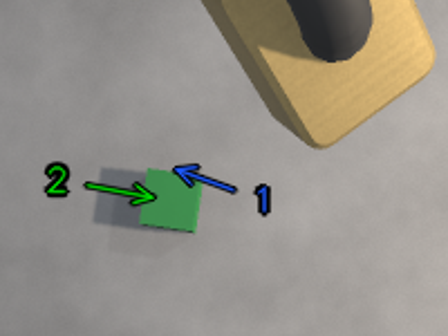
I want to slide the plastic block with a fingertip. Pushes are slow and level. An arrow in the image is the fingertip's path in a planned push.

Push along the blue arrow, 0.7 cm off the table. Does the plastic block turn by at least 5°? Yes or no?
Yes
